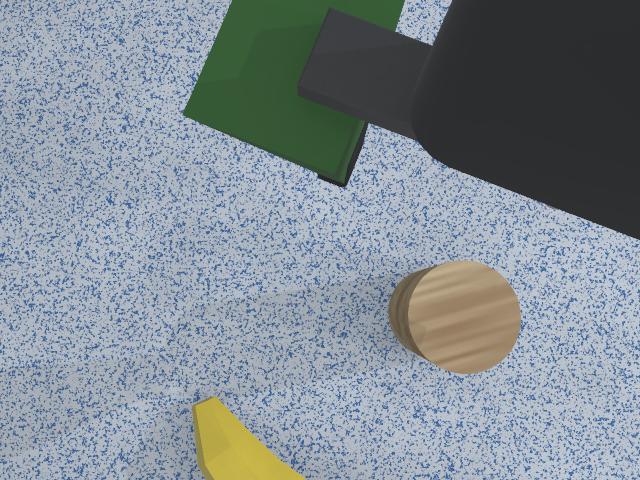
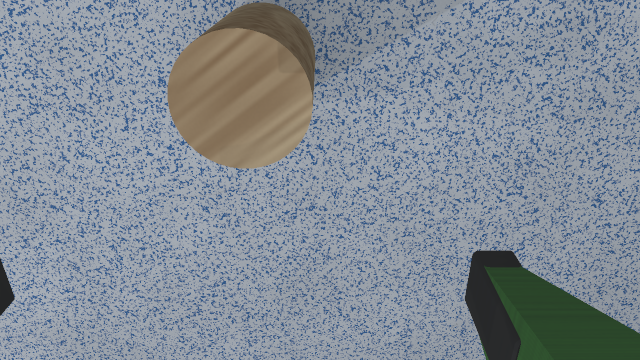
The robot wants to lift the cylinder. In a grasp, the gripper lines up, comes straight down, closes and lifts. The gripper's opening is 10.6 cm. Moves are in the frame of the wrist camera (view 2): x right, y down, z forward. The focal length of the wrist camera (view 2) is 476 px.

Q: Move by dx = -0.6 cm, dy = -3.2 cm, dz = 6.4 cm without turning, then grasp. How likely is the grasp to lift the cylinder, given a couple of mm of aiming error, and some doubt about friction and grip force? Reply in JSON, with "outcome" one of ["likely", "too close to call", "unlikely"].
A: {"outcome": "unlikely"}

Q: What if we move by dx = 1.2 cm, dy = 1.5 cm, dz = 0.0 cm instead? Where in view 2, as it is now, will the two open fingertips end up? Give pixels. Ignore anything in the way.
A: (61, 339) and (520, 341)

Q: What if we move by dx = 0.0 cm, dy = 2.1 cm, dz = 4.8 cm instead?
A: (102, 308) and (423, 309)

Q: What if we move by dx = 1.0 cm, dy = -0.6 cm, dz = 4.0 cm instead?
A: (122, 230) and (460, 231)
